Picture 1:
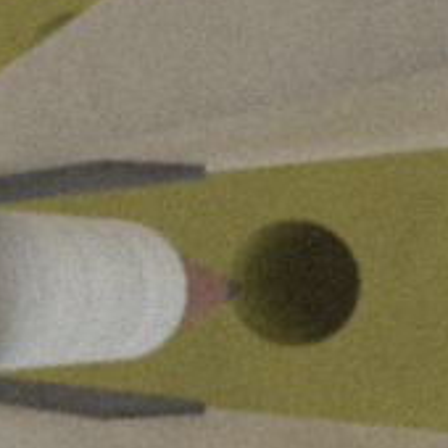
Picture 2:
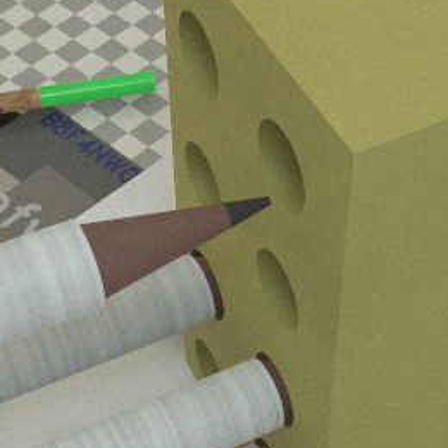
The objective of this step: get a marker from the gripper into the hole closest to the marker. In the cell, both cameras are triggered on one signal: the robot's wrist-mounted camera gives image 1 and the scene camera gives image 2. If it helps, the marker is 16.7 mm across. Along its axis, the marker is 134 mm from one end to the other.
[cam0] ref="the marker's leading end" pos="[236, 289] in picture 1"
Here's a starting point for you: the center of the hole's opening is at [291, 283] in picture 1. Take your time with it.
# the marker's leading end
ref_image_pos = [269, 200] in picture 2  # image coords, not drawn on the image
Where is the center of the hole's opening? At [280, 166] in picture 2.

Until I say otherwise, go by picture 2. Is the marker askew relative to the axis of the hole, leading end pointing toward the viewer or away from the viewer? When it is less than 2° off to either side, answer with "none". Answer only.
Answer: none

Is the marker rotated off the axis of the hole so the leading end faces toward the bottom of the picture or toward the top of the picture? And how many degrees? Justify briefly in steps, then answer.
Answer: Leading end at [269, 200]
50 mm back along its center line: [12, 289]
If it were straight, that would be at [15, 295]
The difference has a component of 6.5 px toward the top of the picture
At about 5.73 px/mm, that's 6.5 / 5.73 = 1.1 mm
Its back end leans asin(1.1 / 50) = 1° that way, so its leading end points toward the bottom of the picture
Answer: 1° down

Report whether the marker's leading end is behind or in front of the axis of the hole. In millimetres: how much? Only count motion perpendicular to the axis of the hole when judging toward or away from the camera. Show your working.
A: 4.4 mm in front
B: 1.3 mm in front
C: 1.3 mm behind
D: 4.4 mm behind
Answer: Picture 2: leading end at [269, 200], hole at [280, 166]
Picture 1: leading end at [236, 289], hole at [291, 283]
Let g be the gap along the axis, d the offset away from picture 2's camera, and s the offset downward in picture 2
s ≈ 5.0 mm
In picture 2 it looks 4.1 mm out along the axis: 0.94 g + 0.35 d = 4.1
In picture 1 it looks 0.4 mm across the axis (down is positive): -0.71 d + 0.7 s = 0.4
Solving: g = 2.7 mm, d = 4.4 mm
Answer: D

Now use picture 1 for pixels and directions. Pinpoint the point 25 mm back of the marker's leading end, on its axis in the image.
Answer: [159, 289]

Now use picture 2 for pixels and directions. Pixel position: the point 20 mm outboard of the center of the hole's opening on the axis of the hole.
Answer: [181, 203]

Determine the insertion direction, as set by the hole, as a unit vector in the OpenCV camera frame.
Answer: [0.90, -0.36, 0.25]

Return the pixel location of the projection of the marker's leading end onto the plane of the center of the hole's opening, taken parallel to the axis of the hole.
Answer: [282, 195]

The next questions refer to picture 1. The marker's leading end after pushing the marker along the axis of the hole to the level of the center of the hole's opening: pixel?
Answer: [244, 289]

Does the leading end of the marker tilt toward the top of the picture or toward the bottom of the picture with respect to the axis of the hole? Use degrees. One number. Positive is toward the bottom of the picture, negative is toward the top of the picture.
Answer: 2
